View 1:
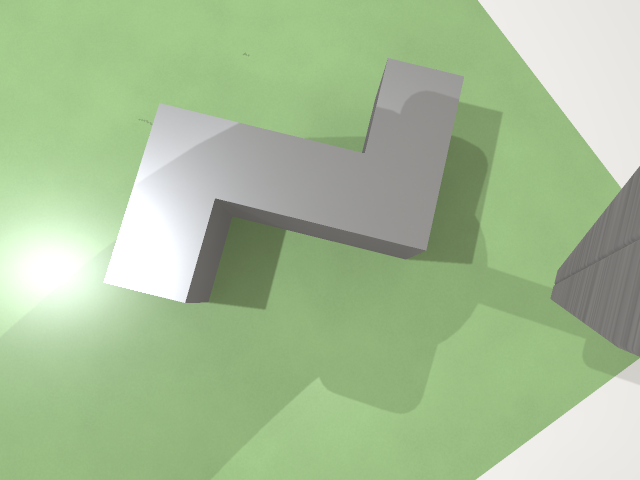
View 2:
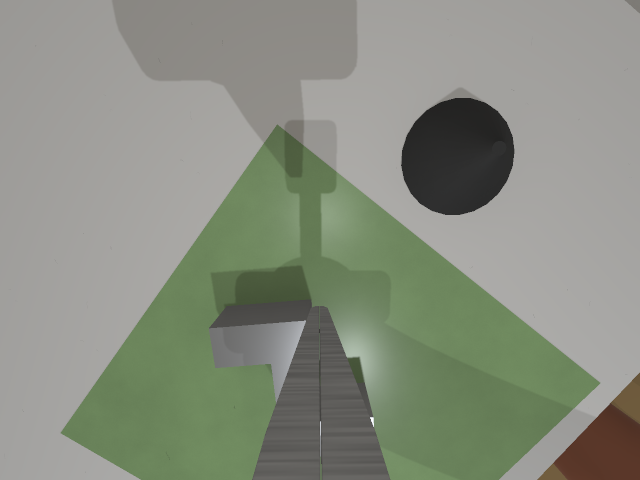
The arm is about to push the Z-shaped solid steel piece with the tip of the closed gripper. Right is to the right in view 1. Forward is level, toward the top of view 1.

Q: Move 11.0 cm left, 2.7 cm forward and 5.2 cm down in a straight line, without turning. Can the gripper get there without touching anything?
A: No.
